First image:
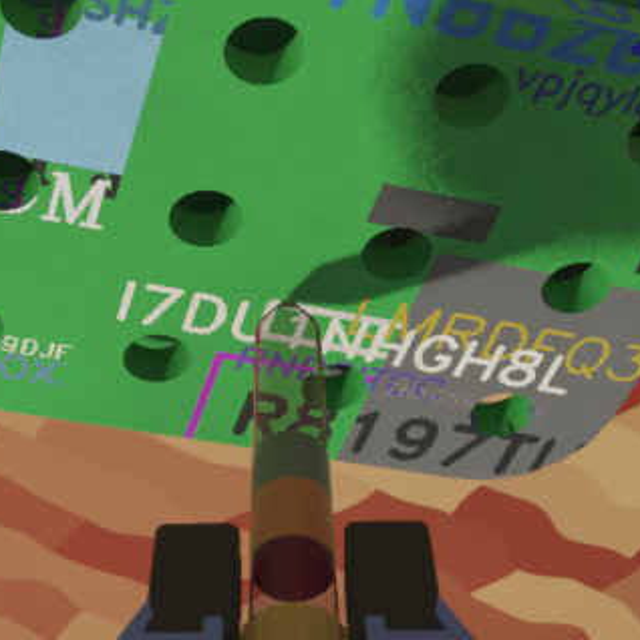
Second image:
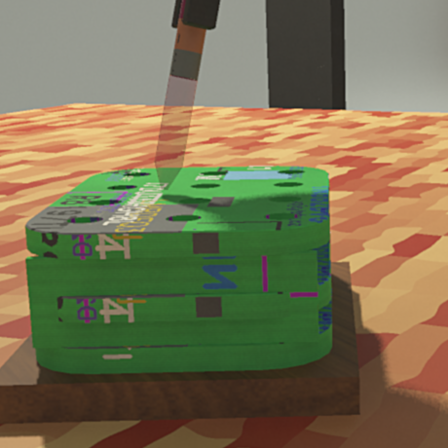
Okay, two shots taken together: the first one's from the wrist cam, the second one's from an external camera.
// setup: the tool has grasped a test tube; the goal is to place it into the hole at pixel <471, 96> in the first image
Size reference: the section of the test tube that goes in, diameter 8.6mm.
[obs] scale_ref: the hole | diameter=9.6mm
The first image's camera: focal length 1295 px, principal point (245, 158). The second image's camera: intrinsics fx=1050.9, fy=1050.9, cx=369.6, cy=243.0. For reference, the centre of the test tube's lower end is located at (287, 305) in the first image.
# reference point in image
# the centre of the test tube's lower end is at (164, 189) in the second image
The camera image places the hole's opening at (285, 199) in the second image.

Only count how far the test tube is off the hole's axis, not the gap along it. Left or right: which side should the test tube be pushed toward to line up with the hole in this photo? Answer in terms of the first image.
right
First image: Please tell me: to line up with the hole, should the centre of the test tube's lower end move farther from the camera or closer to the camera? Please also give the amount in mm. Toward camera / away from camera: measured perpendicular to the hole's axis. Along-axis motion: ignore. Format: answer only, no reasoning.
closer, 27.0 mm
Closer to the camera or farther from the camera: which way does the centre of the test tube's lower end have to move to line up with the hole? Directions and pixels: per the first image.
closer
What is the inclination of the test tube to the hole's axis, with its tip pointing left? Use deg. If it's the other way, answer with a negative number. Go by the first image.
-1
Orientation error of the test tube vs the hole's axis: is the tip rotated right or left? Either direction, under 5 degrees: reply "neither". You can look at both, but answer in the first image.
neither
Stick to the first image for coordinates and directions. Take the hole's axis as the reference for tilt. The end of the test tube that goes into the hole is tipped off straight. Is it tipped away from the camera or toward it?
away
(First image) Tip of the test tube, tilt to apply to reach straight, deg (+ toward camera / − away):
14°
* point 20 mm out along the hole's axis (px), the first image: (506, 199)
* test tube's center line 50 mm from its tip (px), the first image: (292, 559)
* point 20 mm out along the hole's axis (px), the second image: (283, 131)
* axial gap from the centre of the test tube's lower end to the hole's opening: 1.6 mm
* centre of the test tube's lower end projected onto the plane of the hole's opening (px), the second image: (164, 194)
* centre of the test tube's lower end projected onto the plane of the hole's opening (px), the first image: (286, 297)
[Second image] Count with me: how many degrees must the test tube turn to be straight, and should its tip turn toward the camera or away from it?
6 degrees, away from the camera.
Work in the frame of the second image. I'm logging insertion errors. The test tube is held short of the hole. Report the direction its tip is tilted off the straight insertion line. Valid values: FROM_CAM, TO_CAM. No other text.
TO_CAM
